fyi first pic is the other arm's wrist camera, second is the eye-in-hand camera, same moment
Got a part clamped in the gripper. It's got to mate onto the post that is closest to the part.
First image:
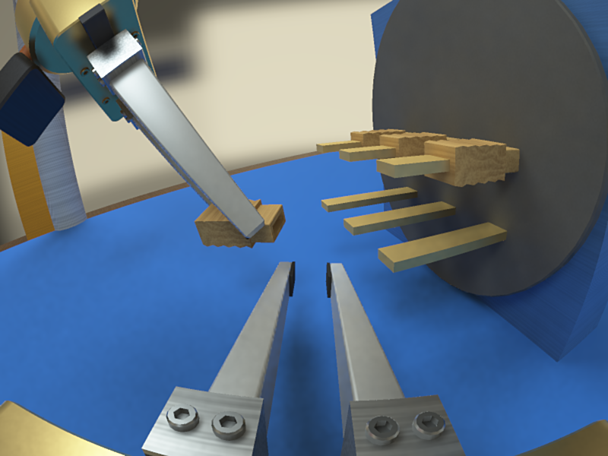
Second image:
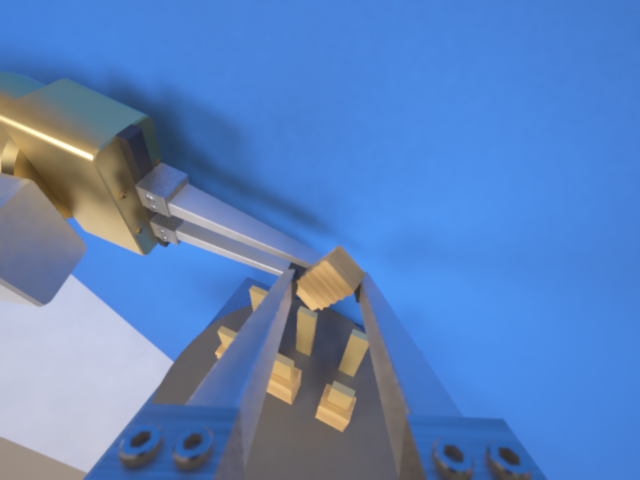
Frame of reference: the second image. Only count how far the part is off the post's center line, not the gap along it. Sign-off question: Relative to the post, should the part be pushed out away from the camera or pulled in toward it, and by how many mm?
Out away from the camera, 7 mm
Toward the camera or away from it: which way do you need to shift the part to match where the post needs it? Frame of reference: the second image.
Away
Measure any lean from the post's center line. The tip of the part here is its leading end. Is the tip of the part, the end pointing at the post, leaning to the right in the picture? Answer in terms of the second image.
No
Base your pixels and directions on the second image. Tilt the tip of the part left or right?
Right
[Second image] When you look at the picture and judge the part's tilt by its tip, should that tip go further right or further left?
The tip should go further right.
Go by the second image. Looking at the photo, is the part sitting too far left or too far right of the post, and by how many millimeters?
Too far left, 2 mm
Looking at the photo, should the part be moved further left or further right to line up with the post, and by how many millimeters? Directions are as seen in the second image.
Further right, 2 mm
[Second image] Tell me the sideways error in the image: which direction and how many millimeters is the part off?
Left, 2 mm
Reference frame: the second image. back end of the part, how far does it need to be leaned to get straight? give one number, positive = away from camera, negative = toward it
+11°
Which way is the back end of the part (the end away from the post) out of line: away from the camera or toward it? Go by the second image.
Toward it
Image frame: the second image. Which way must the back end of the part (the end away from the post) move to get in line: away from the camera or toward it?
Away from the camera
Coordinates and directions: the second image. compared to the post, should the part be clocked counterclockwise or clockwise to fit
counterclockwise
